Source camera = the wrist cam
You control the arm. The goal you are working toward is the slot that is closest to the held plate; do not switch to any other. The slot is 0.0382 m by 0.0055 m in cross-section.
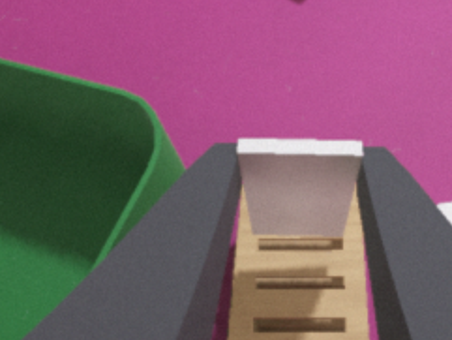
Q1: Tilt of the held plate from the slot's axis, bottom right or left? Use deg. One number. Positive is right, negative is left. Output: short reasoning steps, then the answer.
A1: Bottom at [297, 230]
50 mm back along its center line: [299, 177]
If it were straight, that would be at [289, 178]
The difference has a component of 10.0 px right
At about 2.98 px/mm, that's 10.0 / 2.98 = 3.4 mm
Its upper end leans asin(3.4 / 50) = 4° that way, so its bottom points left
Answer: -4
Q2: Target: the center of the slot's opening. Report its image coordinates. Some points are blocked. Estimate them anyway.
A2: [300, 244]
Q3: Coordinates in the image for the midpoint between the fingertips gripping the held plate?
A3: [299, 165]
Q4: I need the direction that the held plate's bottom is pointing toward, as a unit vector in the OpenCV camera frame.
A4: [-0.03, 0.61, 0.79]
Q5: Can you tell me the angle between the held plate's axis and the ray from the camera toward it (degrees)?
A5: 19°
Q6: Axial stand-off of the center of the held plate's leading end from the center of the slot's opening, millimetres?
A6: Unclear at this size: about 15 to 40 mm. A closer look would help.
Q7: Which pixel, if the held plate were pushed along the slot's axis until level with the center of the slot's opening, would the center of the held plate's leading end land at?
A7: [300, 244]
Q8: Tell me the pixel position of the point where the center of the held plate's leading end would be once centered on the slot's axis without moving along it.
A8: [297, 230]
